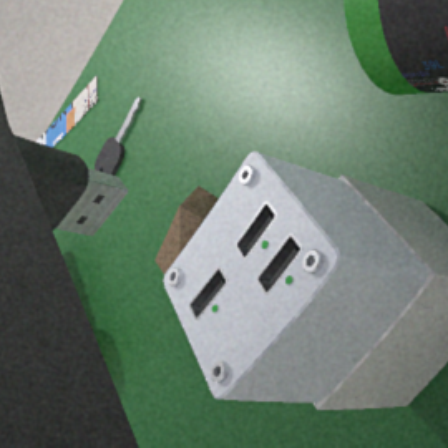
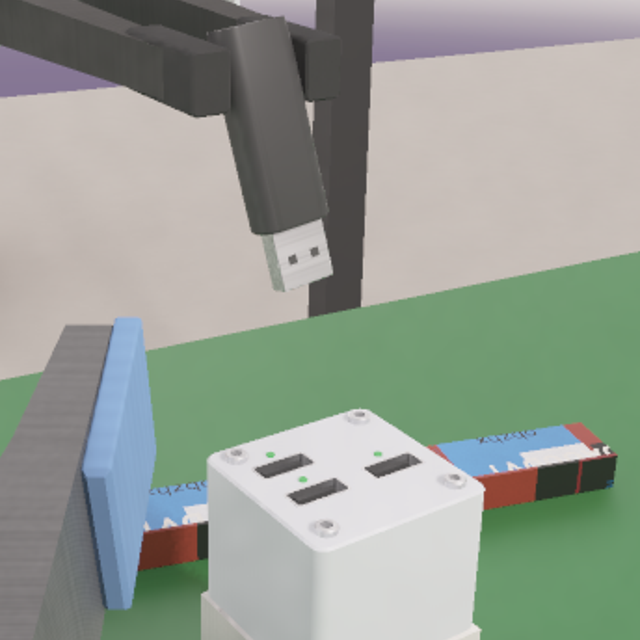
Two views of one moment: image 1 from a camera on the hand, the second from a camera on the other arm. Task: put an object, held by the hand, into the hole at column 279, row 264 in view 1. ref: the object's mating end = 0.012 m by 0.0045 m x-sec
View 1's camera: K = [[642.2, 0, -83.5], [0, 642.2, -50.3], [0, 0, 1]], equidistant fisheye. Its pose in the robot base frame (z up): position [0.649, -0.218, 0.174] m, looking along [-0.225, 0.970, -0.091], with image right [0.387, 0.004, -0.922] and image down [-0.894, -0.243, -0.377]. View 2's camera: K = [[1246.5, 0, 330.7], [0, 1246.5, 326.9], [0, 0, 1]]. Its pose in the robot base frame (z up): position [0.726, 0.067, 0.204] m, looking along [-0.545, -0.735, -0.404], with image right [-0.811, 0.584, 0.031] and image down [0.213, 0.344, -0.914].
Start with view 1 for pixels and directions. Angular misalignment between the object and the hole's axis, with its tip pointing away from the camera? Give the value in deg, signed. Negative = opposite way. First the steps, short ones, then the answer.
Tip at [106, 207]
10 mm back along its center line: [68, 197]
If it were straight, that would be at [61, 193]
The difference has a component of 6.3 px nearer to the camera
At about 2.29 px/mm, that's 6.3 / 2.29 = 2.8 mm
Its tail end leans asin(2.8 / 10) = 16° that way, so its tip points further from the camera
So: 16
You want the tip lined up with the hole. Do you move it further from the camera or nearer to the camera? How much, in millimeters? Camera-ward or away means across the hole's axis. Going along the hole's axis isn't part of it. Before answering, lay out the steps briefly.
View 1: tip at [106, 207], hole at [279, 264]
View 2: tip at [303, 282], hole at [284, 465]
Let g be the gap along the axis, d the offset away from view 1's camera, and s the offset downward in view 1
s ≈ -2.8 mm
In view 1 it looks 35.1 mm out along the axis: 0.71 g + 0.71 d + 0.01 s = 35.1
In view 2 it looks 36.3 mm out along the axis: 0.86 g - 0.22 d + 0.45 s = 36.3
Solving: g = 44.9 mm, d = 4.6 mm
So: nearer, 4.6 mm
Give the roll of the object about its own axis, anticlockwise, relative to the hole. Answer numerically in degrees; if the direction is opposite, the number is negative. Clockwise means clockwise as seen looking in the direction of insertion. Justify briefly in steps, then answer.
Across its tip, its midline runs from [88, 229] to [124, 183]
Matched to the hole, that would run from [87, 229] to [124, 183]
So it's rolled about 0°
So: 0
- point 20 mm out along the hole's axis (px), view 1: [212, 249]
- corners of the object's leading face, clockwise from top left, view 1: [118, 176], [129, 191], [92, 237], [83, 222]
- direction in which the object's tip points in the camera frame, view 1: [0.84, 0.40, 0.36]
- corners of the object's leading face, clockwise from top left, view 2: [273, 290], [321, 272], [334, 274], [285, 292]
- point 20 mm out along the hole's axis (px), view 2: [285, 383]
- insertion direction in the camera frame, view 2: [-0.03, 0.91, 0.40]
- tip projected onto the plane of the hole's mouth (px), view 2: [299, 477]
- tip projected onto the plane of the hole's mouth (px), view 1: [268, 249]
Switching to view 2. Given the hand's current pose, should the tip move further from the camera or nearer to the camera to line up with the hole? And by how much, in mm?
further, 4.6 mm
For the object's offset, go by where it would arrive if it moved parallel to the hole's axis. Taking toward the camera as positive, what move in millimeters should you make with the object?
-4.6 mm
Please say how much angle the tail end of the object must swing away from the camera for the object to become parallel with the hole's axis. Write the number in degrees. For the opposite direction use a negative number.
-9
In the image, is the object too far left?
No
